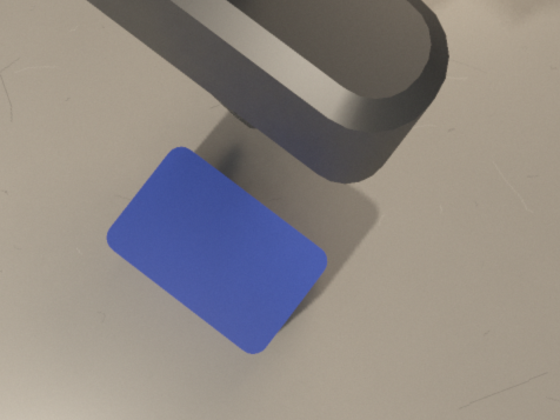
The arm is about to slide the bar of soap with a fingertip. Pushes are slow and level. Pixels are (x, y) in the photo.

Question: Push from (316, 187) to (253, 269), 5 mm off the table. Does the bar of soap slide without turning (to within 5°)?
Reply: No
